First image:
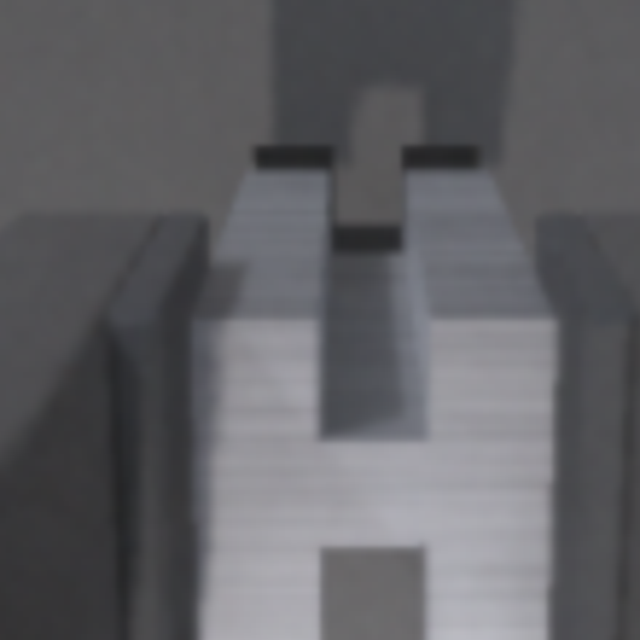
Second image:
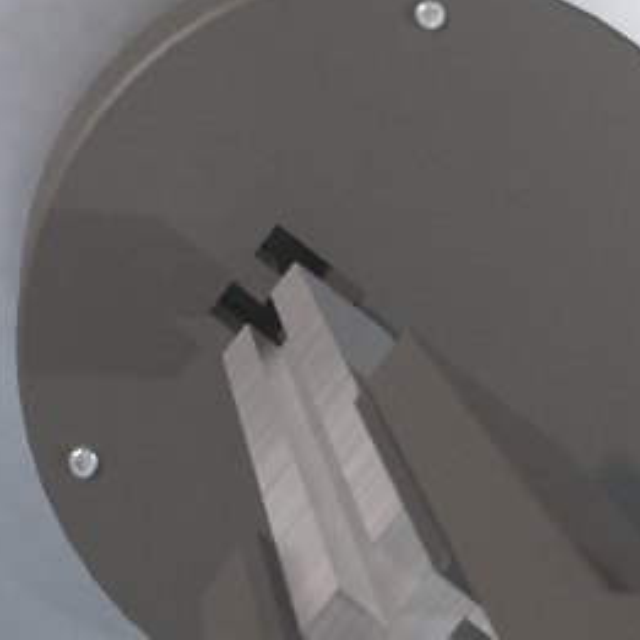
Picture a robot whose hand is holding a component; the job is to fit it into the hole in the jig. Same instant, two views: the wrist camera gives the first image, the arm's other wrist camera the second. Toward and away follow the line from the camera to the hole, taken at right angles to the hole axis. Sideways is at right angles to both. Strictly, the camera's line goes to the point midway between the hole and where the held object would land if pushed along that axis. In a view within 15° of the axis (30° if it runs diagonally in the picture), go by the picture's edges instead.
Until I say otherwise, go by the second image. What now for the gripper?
It's lined up and straight, so push it straight in.
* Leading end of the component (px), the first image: (367, 289)
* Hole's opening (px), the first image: (367, 257)
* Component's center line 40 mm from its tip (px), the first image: (372, 460)
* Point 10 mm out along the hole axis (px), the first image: (367, 285)
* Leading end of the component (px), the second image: (306, 345)
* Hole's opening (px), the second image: (287, 302)
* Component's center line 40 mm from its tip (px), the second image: (406, 576)
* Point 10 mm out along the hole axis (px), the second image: (304, 340)
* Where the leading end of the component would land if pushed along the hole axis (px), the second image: (287, 302)
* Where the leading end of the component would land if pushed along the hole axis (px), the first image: (367, 258)
